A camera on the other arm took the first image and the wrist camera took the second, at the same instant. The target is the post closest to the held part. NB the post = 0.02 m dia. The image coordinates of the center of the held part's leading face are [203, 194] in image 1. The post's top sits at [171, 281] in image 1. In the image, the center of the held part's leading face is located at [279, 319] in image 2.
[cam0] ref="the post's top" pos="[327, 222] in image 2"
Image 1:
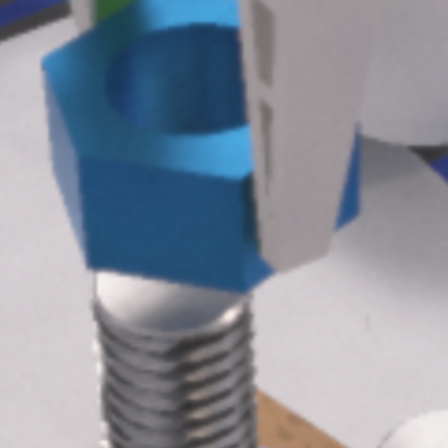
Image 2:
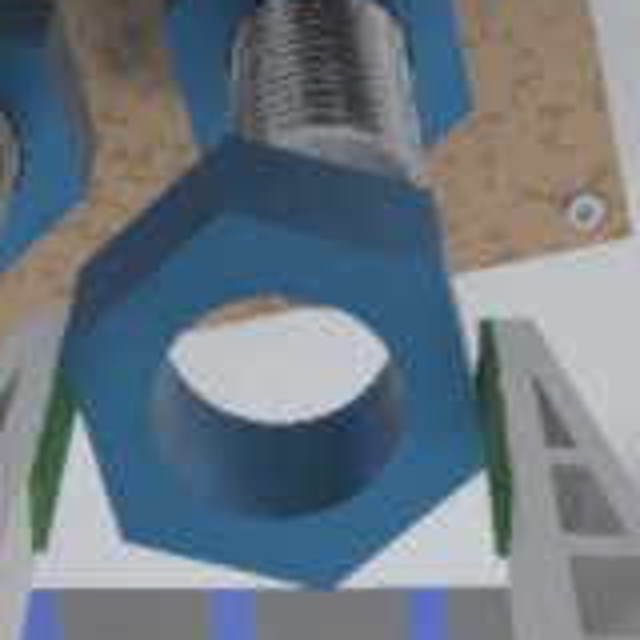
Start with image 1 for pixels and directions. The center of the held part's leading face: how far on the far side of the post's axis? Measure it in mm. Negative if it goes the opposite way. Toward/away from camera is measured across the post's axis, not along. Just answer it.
-3
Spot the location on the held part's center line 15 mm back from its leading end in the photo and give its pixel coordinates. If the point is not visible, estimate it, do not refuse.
[197, 92]
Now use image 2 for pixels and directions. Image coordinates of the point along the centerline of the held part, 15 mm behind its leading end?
[278, 399]
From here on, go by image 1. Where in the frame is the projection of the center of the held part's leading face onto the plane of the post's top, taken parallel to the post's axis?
[208, 294]
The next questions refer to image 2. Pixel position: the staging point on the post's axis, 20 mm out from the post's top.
[332, 317]
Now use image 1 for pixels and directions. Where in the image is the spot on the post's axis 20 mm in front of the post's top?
[163, 150]
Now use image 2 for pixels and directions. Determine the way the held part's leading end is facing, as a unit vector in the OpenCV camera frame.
[-0.01, -0.44, 0.90]
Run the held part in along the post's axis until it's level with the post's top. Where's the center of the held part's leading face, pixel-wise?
[279, 246]
